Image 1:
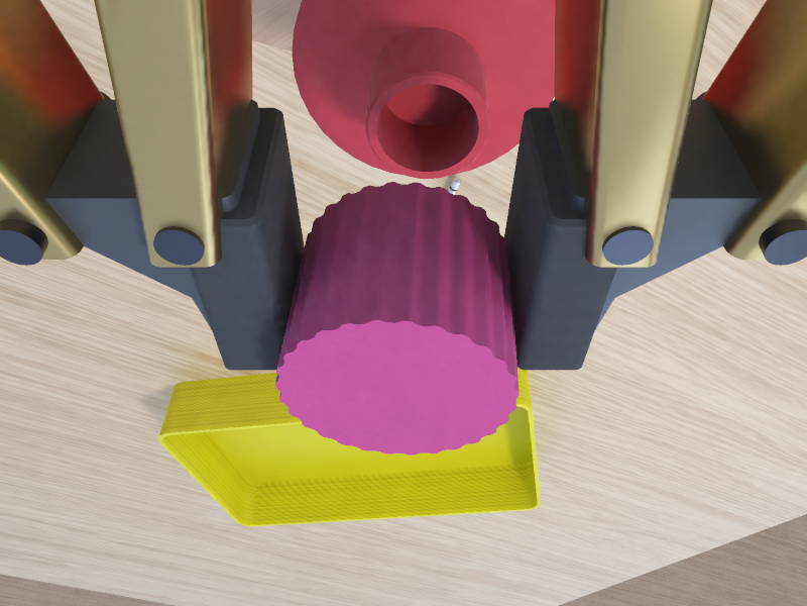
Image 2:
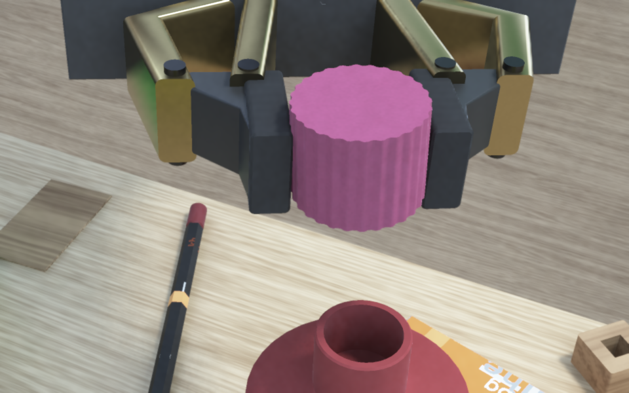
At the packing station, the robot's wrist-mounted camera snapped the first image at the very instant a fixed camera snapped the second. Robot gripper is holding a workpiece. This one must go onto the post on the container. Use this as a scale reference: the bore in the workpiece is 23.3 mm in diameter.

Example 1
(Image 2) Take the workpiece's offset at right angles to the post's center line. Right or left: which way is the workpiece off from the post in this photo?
It's off to the left.

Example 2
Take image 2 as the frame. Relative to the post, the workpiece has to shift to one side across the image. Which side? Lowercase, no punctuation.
right

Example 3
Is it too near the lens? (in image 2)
No

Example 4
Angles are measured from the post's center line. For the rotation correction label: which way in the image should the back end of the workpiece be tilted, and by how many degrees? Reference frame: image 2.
Right, 2°

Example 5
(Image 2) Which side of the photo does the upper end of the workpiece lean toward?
The left.

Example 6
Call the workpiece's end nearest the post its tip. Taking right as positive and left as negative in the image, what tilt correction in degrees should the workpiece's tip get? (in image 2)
-2°
